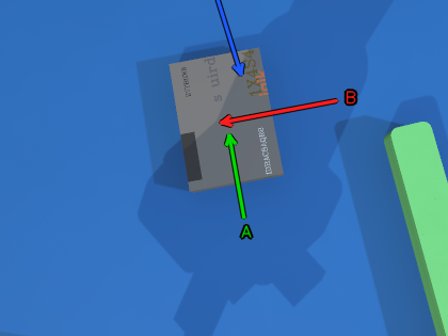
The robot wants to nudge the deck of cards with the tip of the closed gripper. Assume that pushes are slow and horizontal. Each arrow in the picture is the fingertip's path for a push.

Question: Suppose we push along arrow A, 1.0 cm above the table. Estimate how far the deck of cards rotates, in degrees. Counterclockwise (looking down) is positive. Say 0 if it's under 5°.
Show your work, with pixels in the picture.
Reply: The push goes from [243, 217] to [229, 135].
In the picture, it goes mostly up.
The center of mass is at [226, 120].
The push's line passes through the center of mass.
Pushing up, through the center of mass, slides it with almost no turn.
Answer: 0
